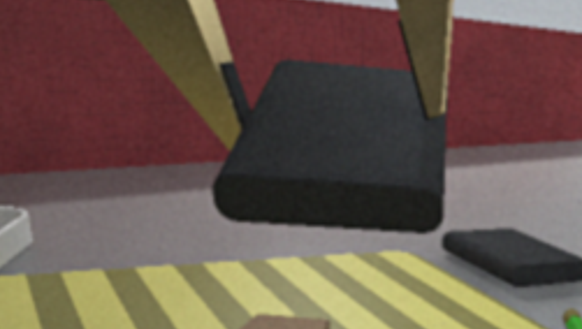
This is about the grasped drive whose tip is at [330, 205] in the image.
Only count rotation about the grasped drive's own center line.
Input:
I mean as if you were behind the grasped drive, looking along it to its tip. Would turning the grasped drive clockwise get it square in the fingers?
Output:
yes
